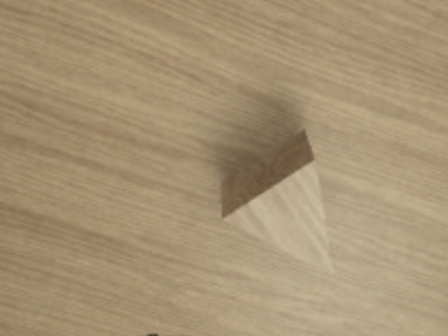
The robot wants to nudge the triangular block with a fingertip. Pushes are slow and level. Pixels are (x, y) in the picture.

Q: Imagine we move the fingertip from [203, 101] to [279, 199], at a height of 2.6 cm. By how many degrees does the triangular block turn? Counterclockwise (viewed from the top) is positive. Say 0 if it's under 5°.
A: 0
